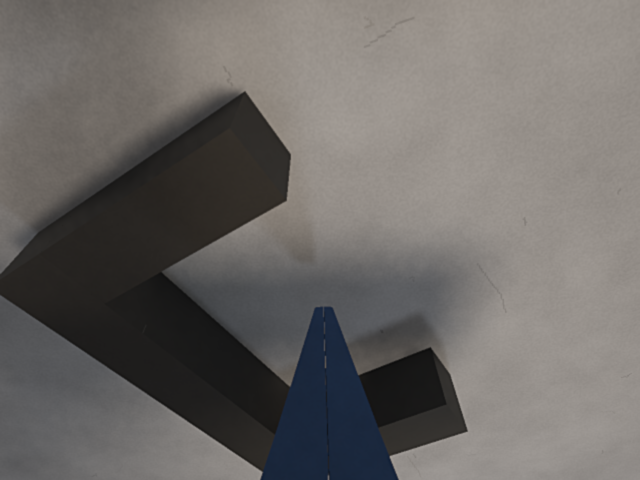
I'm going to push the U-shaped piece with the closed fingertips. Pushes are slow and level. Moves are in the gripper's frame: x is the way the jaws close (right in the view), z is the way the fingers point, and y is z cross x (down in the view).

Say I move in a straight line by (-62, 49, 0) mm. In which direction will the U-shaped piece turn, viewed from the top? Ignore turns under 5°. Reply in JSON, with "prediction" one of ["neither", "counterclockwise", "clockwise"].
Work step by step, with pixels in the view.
The push goes from (323, 313) to (161, 408).
In the view, it goes mostly left.
The center of mass is at (245, 352). Projected to the push's height, it's at (244, 356).
The push's line passes through the center of mass.
Pushing left, through the center of mass, slides it with almost no turn.
Answer: {"prediction": "neither"}
